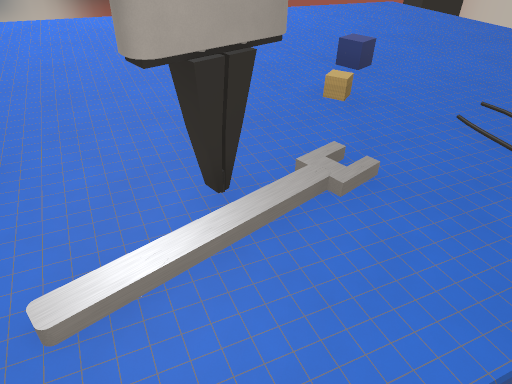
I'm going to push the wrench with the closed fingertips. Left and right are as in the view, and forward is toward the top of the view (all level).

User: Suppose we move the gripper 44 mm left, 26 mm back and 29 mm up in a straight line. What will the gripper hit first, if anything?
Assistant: Nothing
